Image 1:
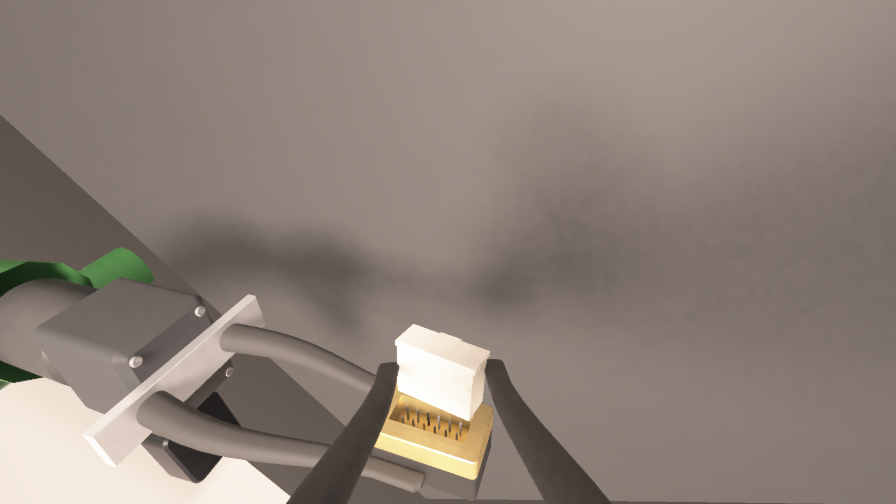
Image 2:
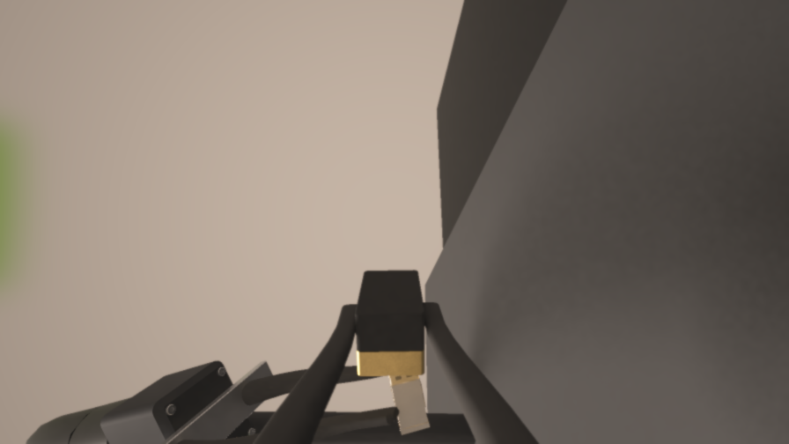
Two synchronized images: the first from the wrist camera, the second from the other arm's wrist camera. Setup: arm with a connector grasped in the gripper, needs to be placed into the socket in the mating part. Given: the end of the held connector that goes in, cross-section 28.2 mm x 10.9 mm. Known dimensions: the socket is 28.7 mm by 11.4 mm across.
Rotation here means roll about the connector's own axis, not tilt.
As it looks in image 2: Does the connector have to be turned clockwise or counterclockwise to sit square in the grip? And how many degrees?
clockwise, 30°
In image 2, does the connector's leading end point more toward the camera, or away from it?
toward
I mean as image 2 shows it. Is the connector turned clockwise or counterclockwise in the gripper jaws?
counterclockwise
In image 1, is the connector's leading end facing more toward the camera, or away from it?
away
